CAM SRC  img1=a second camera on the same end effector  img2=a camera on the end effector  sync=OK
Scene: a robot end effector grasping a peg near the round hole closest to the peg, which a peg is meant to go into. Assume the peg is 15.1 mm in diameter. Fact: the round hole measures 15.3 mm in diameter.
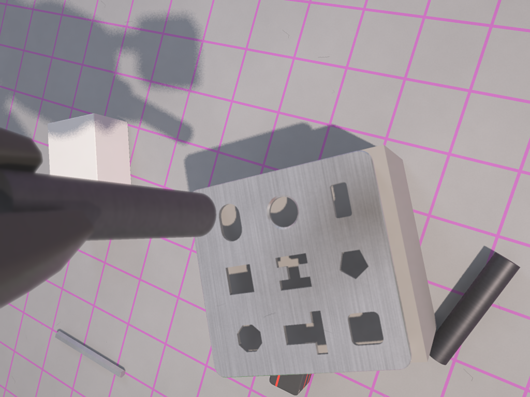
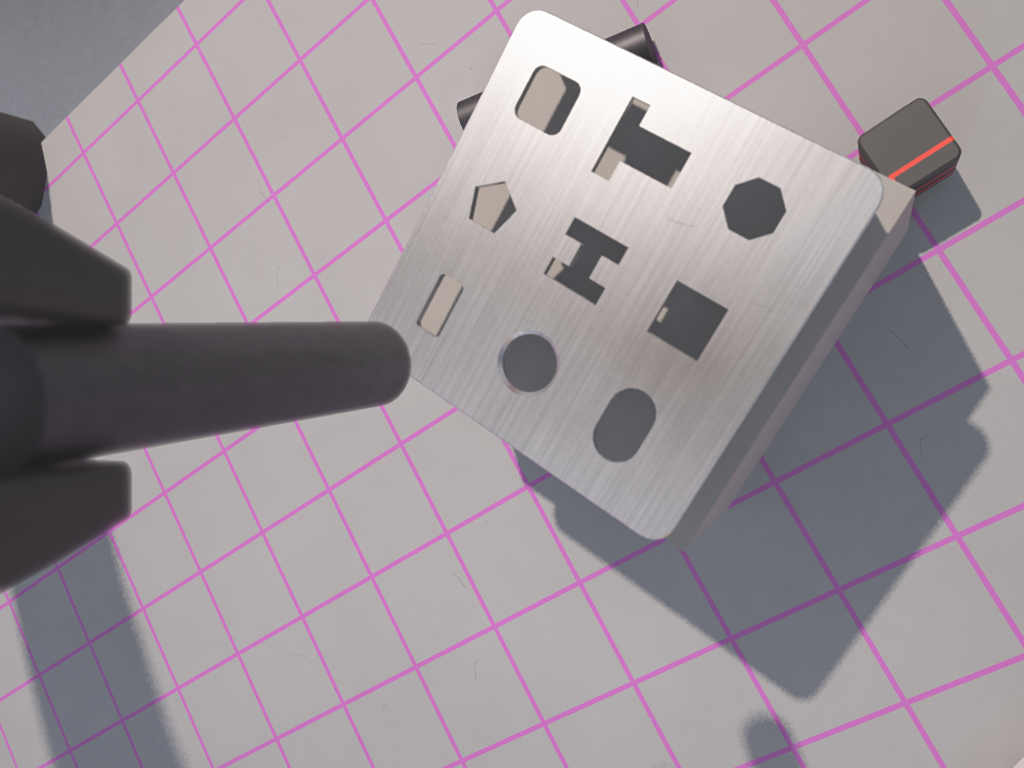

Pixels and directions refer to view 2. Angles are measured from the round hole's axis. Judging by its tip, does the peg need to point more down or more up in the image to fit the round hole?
down

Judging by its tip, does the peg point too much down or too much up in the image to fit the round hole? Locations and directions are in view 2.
up

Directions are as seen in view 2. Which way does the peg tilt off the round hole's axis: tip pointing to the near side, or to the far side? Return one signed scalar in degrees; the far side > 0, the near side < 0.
0

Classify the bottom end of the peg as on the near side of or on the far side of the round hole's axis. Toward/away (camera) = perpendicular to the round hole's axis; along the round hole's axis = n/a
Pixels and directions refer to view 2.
Near side
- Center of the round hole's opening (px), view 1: (282, 212)
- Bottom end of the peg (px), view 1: (197, 214)
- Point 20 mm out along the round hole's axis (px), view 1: (266, 212)
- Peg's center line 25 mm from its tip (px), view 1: (148, 212)
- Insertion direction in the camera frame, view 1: [0.41, 0.02, 0.91]
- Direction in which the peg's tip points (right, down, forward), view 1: [0.44, 0.05, 0.90]
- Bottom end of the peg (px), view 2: (373, 363)
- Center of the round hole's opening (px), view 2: (527, 363)
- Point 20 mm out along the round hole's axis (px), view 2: (496, 363)
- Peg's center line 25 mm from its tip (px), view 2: (285, 372)
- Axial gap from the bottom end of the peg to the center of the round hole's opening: 76.4 mm
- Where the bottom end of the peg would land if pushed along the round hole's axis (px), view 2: (531, 362)
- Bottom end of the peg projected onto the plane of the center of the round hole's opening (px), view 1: (281, 213)
